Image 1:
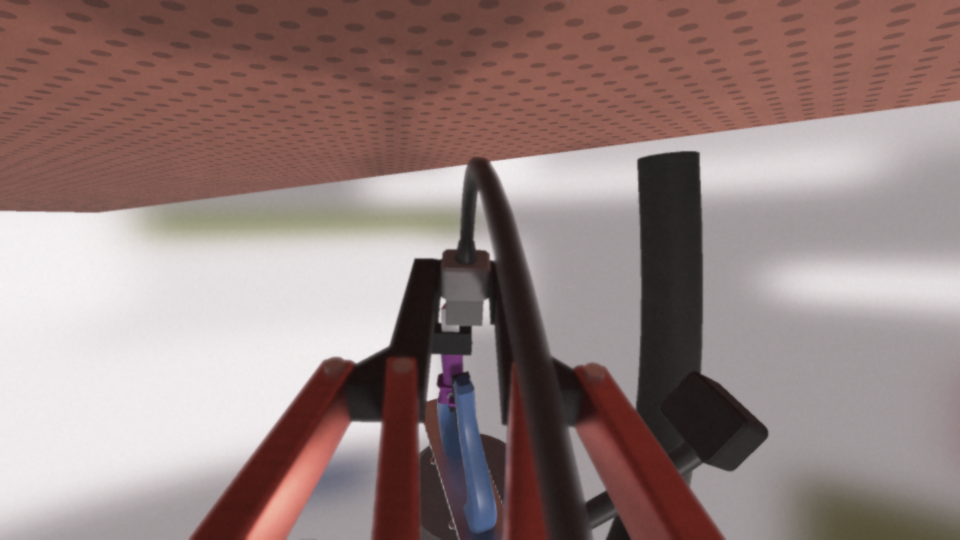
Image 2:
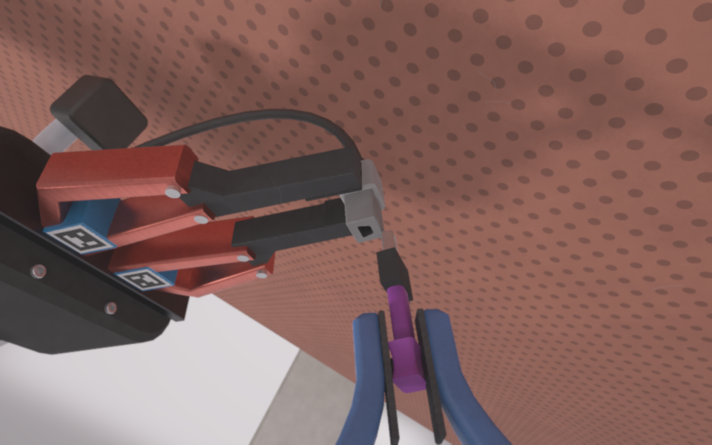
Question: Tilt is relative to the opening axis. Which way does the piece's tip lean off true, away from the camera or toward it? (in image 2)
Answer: Away

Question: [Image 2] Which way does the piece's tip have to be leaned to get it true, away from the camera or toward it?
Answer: Toward

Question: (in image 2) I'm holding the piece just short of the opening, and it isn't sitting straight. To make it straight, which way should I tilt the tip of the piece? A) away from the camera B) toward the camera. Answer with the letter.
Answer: B

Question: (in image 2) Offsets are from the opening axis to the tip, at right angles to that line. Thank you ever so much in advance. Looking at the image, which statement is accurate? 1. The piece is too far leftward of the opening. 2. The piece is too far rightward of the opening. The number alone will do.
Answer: 2

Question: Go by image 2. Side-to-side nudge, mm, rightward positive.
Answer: -7 mm

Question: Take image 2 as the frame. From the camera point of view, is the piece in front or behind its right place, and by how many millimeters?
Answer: Behind, 4 mm
